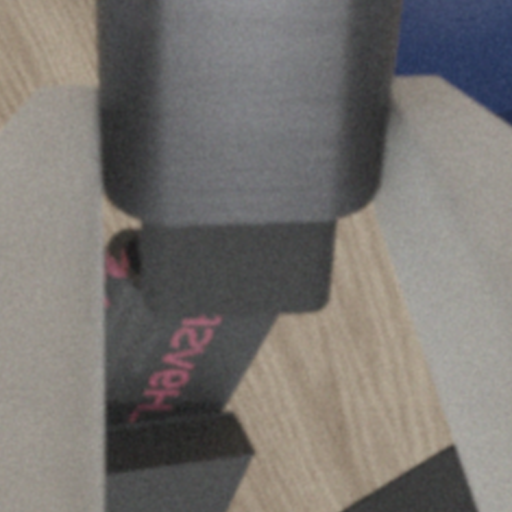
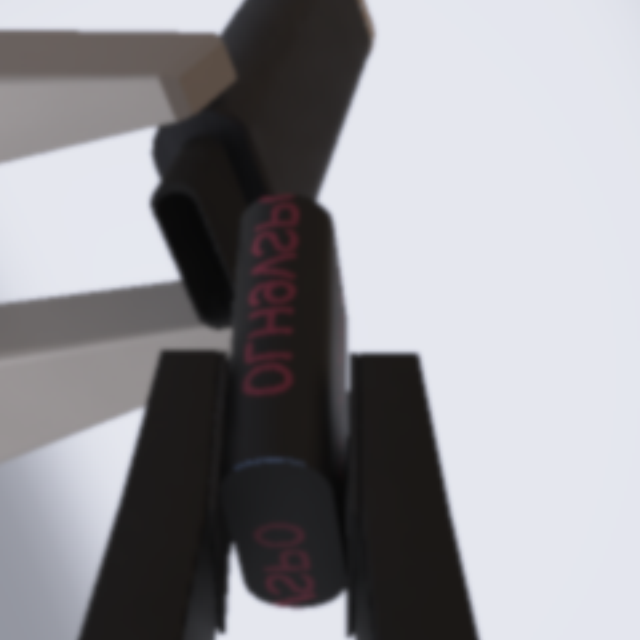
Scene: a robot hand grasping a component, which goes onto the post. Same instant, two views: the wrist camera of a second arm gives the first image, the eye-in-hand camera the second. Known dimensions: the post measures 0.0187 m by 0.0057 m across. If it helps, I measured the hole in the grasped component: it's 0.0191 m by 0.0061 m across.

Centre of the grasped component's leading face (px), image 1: x=205, y=260
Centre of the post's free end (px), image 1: x=236, y=294
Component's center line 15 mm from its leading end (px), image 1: x=158, y=350
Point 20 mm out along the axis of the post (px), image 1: x=230, y=424
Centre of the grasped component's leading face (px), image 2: x=295, y=273
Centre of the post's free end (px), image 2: x=196, y=257
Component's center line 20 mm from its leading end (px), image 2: x=289, y=417
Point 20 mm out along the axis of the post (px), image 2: x=156, y=339
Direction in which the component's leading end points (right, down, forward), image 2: [0.09, -0.74, 0.66]
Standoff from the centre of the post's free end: 7.3 mm
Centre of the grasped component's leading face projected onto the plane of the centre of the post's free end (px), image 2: x=305, y=245
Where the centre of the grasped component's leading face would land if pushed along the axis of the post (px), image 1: x=207, y=210
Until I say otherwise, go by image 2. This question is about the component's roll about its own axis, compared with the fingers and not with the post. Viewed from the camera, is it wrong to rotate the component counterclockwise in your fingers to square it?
Yes
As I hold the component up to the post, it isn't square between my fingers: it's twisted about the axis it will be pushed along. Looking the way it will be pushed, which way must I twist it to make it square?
Clockwise
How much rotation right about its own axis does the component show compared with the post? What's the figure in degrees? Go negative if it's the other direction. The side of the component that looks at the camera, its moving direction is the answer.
15
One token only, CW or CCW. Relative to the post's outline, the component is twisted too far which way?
CW
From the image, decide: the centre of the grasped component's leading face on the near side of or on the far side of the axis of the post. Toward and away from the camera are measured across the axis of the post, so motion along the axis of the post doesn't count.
Near side
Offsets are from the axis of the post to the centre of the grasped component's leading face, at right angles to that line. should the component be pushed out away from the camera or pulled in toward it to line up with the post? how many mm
pushed out away from the camera, 6.6 mm
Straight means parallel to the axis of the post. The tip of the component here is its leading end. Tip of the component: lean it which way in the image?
Right
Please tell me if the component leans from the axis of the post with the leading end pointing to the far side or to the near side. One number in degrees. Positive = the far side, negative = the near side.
-15
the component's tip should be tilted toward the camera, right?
no
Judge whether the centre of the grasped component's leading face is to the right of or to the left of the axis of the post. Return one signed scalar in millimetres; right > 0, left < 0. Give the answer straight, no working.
10.5
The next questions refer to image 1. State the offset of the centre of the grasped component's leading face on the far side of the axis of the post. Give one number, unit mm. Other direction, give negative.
12.0
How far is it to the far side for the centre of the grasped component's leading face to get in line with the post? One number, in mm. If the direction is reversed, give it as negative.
-12.0
